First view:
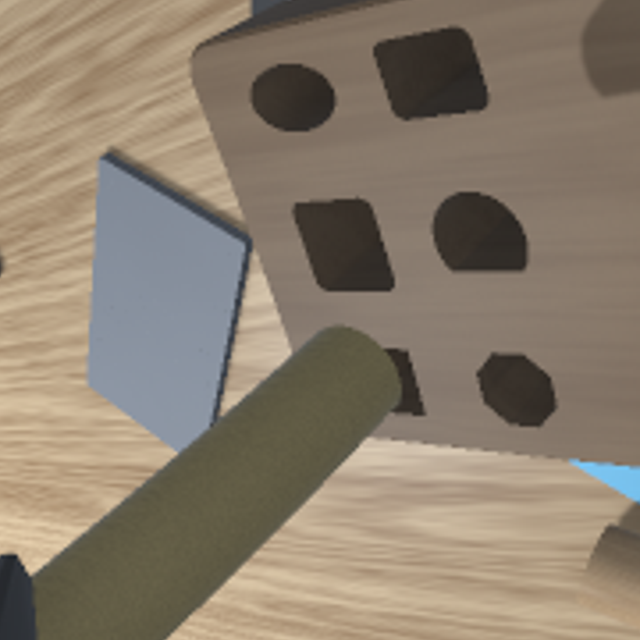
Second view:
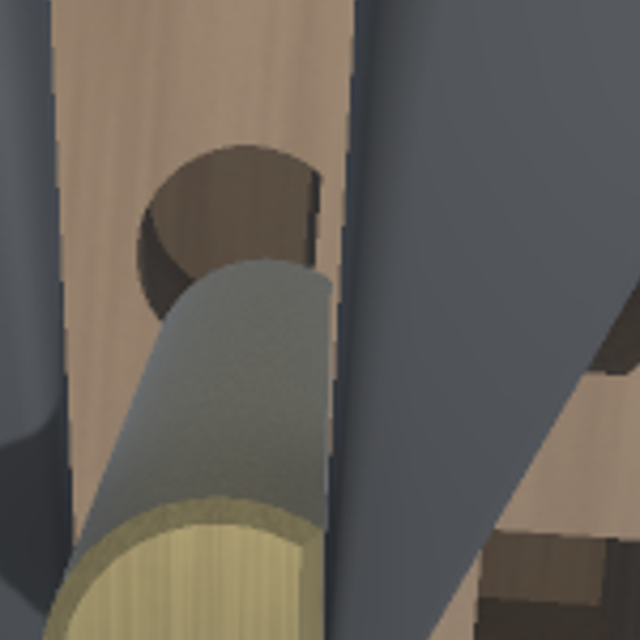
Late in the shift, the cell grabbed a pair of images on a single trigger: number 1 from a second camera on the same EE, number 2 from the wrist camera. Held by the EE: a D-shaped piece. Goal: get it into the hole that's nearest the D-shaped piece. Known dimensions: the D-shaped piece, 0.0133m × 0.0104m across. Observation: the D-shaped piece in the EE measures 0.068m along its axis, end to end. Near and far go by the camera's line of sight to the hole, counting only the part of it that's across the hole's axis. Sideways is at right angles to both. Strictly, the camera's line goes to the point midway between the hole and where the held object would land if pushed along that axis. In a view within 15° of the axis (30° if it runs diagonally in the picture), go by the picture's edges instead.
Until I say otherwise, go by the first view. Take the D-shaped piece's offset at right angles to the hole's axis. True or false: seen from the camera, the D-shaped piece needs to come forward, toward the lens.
True
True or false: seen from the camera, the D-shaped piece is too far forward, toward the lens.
False
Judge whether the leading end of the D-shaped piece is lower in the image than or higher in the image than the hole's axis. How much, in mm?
0 mm
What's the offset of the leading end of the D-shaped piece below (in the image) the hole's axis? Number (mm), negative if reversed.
0
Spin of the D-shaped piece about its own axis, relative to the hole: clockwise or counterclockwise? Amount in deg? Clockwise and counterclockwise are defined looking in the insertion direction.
counterclockwise, 4°
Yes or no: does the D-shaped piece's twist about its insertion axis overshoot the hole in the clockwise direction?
No
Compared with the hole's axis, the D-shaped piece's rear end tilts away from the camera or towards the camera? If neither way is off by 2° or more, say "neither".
towards
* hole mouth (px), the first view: (479, 241)
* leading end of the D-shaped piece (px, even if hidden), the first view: (356, 371)
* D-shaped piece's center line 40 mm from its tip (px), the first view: (135, 579)
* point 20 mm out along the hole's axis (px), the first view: (411, 313)
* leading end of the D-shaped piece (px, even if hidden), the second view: (266, 369)
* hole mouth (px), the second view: (246, 255)
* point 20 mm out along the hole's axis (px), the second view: (245, 308)
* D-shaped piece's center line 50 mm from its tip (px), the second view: (235, 564)
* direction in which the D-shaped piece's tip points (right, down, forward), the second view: [0.00, -0.23, 0.97]
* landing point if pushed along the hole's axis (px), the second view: (265, 277)
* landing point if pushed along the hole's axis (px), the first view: (473, 250)
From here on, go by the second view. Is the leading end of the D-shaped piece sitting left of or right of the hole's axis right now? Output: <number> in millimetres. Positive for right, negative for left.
+1
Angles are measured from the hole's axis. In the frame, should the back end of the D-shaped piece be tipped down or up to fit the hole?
down
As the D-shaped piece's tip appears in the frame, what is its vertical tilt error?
Tip tilted down
